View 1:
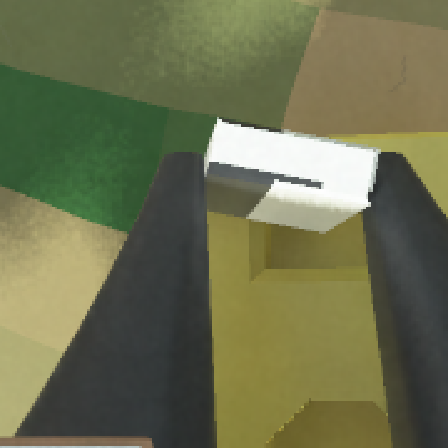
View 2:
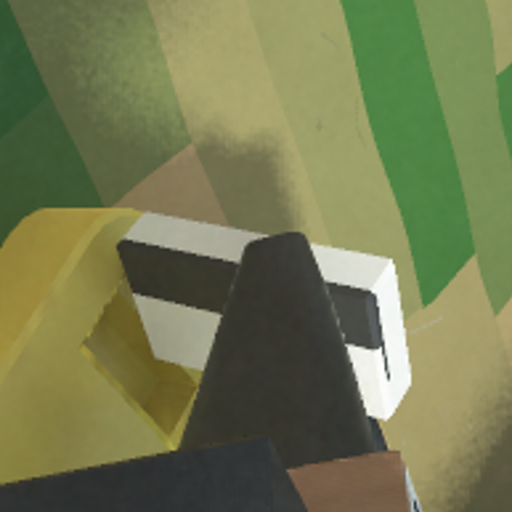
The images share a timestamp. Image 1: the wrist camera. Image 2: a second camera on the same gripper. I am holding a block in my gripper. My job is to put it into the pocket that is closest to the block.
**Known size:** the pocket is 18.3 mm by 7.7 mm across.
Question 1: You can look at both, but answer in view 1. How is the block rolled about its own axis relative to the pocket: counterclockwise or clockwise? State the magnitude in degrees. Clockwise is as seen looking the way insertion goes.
clockwise, 11°

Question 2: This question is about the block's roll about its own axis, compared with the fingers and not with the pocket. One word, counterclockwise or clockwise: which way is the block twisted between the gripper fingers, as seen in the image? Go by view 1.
clockwise

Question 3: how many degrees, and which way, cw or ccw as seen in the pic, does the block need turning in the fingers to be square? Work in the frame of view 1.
11° ccw

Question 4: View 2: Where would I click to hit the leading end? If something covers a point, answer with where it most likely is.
(146, 286)

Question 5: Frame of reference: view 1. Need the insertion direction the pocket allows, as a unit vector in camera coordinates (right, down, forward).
[0.22, 0.11, 0.97]

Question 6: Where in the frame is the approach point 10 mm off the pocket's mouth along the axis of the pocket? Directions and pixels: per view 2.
(222, 376)

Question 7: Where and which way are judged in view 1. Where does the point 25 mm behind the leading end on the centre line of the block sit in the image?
(288, 167)

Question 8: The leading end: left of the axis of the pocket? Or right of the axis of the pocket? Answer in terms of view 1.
left

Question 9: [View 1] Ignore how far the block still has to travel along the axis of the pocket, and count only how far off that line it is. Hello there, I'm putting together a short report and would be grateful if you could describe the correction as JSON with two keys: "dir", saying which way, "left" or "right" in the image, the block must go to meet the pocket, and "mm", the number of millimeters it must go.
{"dir": "right", "mm": 9}

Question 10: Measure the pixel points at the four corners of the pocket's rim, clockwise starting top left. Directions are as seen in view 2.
(128, 290), (209, 387), (180, 440), (95, 346)

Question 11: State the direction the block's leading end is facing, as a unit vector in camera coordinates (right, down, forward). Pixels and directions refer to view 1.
[0.00, 0.11, 0.99]

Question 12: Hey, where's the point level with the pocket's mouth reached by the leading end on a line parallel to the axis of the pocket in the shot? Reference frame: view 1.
(264, 200)

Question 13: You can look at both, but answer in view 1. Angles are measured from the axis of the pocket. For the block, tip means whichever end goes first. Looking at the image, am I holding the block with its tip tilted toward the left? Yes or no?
Yes

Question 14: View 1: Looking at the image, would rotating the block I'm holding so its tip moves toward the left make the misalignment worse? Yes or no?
Yes

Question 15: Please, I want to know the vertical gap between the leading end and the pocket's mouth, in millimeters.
2 mm

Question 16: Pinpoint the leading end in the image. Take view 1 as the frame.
(262, 198)

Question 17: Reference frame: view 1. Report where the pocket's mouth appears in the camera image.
(336, 236)

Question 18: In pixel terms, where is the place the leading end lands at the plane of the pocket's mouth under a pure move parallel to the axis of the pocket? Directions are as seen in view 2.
(133, 285)

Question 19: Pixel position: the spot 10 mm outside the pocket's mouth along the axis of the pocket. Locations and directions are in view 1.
(332, 228)

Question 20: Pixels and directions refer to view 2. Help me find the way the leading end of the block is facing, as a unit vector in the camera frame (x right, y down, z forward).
[-0.82, -0.23, 0.53]

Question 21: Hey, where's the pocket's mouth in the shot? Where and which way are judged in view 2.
(155, 367)

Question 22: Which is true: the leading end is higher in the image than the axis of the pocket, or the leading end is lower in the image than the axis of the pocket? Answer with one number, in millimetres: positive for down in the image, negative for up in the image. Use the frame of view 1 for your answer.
-5

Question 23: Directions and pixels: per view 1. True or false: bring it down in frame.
True

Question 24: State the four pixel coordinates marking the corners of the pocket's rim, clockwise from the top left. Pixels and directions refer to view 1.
(263, 207), (411, 203), (413, 265), (263, 268)
